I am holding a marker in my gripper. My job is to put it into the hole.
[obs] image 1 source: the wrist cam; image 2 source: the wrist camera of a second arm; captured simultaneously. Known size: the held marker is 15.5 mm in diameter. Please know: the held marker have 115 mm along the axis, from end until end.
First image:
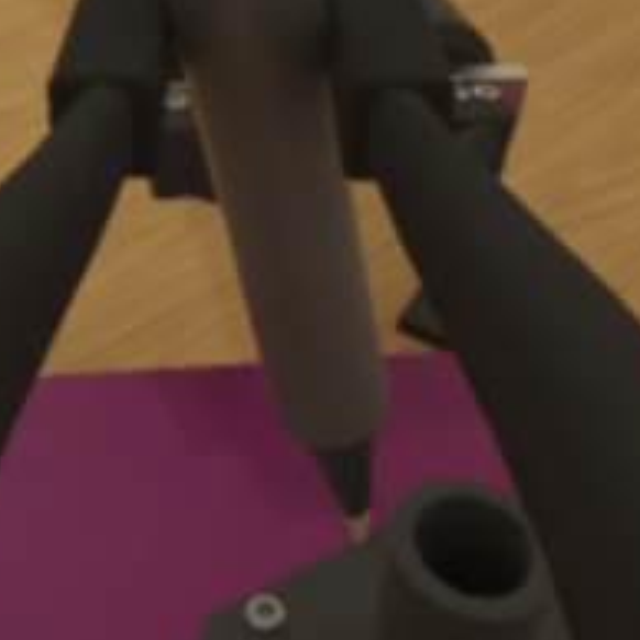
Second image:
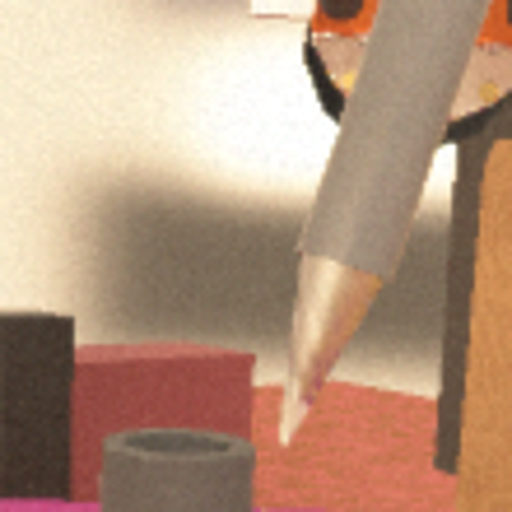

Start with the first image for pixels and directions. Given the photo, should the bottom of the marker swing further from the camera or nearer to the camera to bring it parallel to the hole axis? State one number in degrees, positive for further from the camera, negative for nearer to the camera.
-8.7
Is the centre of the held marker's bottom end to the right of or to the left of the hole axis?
Left
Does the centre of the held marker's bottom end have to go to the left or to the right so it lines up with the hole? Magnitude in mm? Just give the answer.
Right, 15.6 mm
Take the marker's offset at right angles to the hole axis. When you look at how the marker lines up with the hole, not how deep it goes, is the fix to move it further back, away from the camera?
Yes
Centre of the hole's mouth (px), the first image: (473, 543)
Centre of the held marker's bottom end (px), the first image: (361, 536)
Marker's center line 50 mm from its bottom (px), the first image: (305, 285)
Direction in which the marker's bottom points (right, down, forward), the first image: [0.20, 0.83, 0.51]
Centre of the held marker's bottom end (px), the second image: (282, 442)
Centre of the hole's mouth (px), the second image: (178, 442)
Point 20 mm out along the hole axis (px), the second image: (183, 318)
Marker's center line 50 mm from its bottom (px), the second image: (389, 134)
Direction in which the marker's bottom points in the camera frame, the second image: [-0.30, 0.94, 0.15]
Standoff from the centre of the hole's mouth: 0.9 mm
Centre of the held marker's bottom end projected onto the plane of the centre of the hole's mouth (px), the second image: (282, 448)
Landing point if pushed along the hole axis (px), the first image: (360, 540)
